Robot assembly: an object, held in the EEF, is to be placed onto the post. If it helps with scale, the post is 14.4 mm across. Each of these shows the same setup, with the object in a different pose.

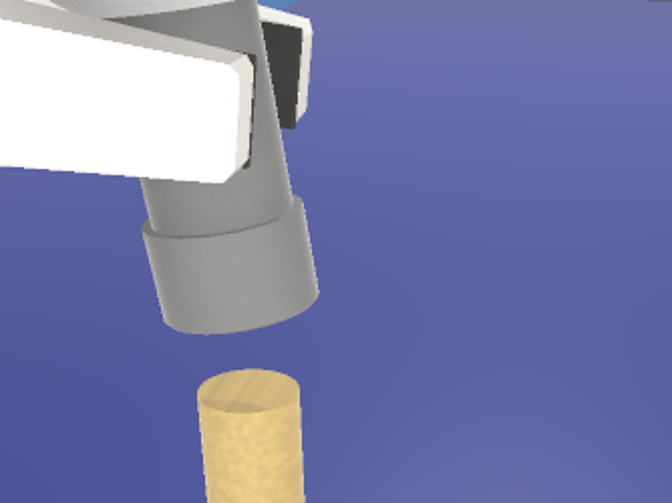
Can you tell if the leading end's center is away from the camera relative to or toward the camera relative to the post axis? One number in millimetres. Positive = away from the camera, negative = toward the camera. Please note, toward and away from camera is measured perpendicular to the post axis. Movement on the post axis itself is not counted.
0

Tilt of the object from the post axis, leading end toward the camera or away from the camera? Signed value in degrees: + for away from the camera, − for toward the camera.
-3

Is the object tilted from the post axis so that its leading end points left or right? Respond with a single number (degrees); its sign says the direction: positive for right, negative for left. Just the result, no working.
7
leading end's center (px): (242, 305)
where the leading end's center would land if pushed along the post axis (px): (248, 391)

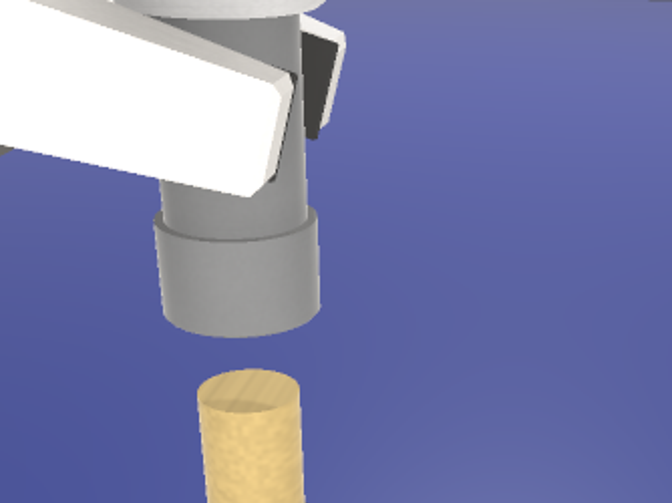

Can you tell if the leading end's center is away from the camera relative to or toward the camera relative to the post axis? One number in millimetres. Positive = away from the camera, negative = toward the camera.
0

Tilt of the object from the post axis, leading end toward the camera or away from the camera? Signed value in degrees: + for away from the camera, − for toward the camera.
0

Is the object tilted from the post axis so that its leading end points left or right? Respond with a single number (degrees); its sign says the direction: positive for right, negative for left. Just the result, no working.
0
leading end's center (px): (242, 308)
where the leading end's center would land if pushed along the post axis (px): (248, 390)

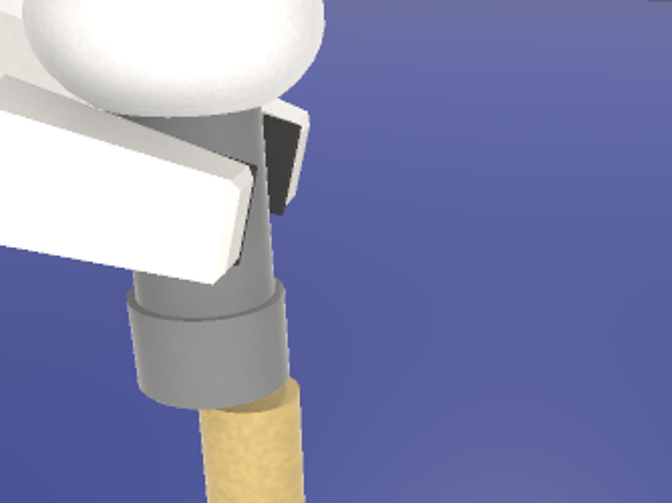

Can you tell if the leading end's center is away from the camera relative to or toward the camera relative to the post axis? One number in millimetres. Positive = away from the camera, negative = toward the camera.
2

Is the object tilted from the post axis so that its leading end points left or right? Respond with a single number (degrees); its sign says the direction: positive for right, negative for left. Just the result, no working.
1
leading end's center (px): (214, 377)
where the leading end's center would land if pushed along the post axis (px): (215, 386)
